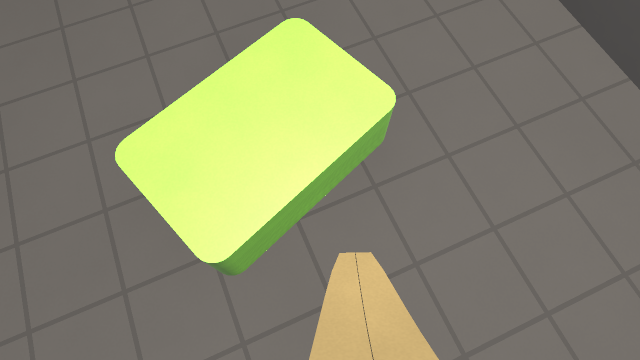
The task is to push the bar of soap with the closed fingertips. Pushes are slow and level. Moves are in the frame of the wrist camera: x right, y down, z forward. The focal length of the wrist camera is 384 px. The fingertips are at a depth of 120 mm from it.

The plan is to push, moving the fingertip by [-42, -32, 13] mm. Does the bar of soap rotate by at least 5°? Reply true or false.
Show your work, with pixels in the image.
The push goes from [354, 264] to [230, 164].
In the image, it goes mostly left.
The center of mass is at [264, 141].
The push's line passes below the center of mass.
Pushing left, below the center of mass, turns it clockwise.
Answer: true
